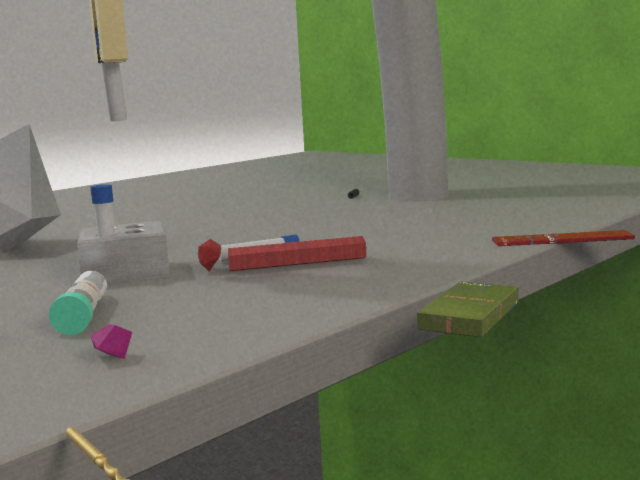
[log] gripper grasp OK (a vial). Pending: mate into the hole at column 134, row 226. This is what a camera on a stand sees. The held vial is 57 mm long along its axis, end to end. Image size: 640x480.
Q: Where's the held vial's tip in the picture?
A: (118, 120)

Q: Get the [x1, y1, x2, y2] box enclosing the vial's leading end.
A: [111, 119, 126, 121]

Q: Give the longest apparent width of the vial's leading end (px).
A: 16

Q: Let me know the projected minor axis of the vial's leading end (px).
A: 1

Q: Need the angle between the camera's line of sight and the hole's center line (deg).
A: 80

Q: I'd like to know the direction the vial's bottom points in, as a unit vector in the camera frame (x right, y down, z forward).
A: [0.09, 0.96, 0.25]

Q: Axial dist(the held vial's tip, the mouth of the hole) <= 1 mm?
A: No

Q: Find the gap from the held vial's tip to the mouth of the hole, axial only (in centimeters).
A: 7.21

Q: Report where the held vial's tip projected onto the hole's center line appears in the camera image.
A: (123, 119)

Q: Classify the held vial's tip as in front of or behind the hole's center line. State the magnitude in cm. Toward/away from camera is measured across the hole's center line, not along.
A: Unclear from this view: somewhere between 1.10 cm in front and 0.50 cm behind. I'd look again from closer, or from another side.

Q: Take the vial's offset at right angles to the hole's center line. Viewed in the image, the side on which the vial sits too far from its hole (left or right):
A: Left

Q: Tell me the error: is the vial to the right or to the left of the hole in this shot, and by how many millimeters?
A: To the left, 2.7 millimeters

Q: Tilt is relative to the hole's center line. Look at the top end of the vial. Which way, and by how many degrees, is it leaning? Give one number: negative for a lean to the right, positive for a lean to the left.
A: +3°

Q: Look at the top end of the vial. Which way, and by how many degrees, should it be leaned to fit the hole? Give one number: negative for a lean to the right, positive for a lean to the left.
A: -3°

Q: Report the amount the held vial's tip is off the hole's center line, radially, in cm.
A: 0.85
